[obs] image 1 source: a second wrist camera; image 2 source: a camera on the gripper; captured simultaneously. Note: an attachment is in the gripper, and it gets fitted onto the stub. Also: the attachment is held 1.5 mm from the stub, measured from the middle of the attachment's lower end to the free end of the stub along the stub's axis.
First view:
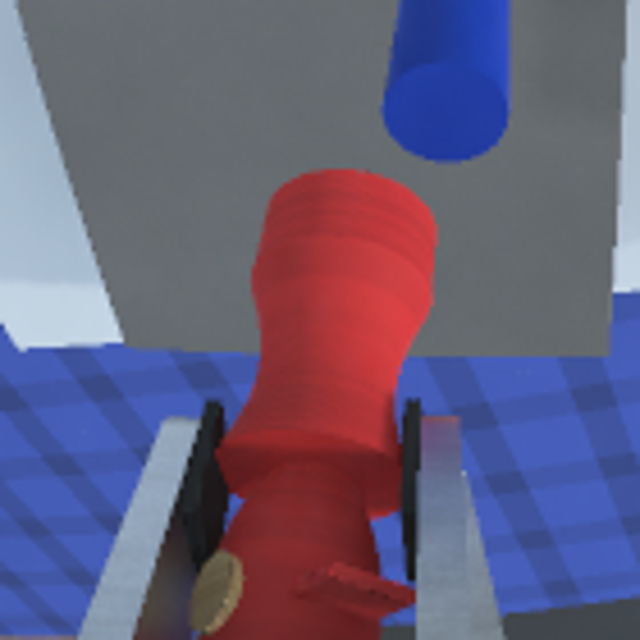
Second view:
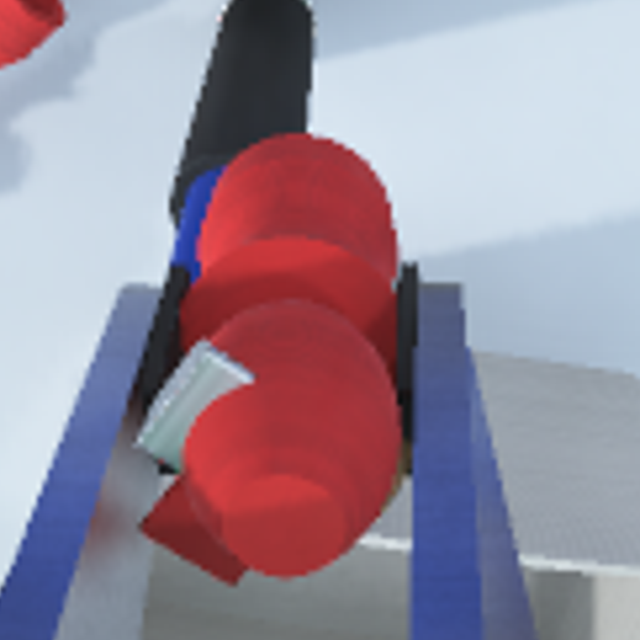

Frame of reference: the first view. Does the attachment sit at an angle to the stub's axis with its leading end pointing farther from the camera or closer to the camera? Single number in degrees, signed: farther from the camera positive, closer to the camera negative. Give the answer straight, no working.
-7

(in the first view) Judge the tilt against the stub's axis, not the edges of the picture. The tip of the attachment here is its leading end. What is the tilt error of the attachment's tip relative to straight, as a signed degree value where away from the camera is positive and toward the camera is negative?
-7°

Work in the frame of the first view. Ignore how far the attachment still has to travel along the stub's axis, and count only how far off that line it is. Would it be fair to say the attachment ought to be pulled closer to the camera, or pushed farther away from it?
pulled

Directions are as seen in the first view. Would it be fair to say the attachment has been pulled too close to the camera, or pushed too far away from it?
pushed
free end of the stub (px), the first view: (445, 114)
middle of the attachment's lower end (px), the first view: (351, 225)
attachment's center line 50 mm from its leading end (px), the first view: (298, 571)
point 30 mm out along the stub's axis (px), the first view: (430, 288)
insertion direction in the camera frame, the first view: [0.04, -0.57, 0.82]
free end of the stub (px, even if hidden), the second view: (212, 339)
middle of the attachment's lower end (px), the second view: (300, 221)
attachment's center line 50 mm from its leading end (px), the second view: (290, 400)
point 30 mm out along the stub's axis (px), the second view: (189, 475)
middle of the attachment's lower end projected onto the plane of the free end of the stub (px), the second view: (300, 216)
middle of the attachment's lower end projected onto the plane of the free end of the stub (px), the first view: (352, 217)
